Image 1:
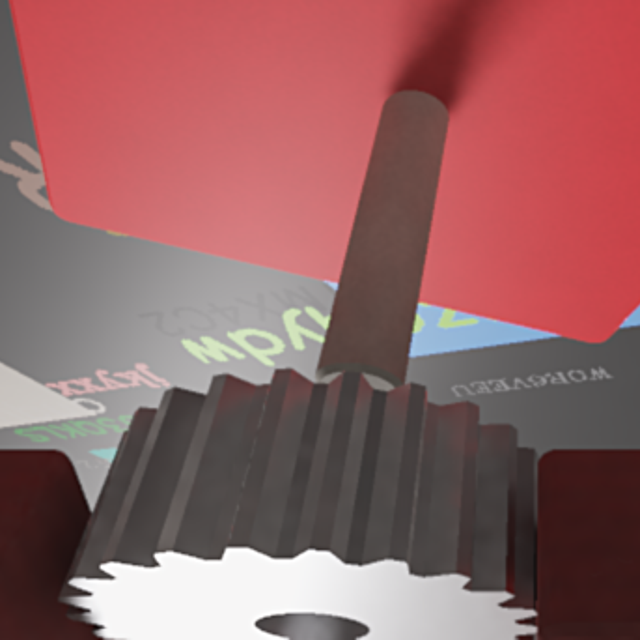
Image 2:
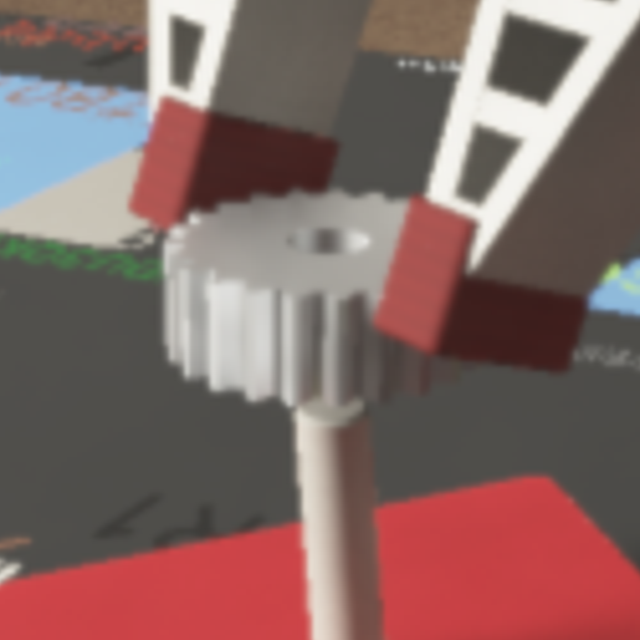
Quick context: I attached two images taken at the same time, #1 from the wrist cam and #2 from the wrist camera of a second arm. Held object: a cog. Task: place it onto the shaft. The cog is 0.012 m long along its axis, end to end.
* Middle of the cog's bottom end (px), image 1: (340, 472)
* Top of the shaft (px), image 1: (358, 389)
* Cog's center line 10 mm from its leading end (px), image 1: (317, 598)
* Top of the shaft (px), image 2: (332, 407)
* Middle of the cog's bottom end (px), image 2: (327, 343)
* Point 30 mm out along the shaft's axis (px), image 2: (313, 152)
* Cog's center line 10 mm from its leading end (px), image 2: (327, 259)
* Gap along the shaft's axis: 8 mm
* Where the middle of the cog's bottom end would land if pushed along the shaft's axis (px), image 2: (331, 407)
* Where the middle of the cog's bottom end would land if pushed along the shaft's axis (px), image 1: (358, 389)
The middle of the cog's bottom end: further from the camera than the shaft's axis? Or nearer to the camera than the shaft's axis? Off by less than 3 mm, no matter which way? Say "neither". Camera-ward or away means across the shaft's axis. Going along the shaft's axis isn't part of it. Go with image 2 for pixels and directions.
neither
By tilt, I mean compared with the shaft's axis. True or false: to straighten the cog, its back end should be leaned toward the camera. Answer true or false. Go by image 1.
false
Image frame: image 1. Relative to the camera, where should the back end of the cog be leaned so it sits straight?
Away from the camera
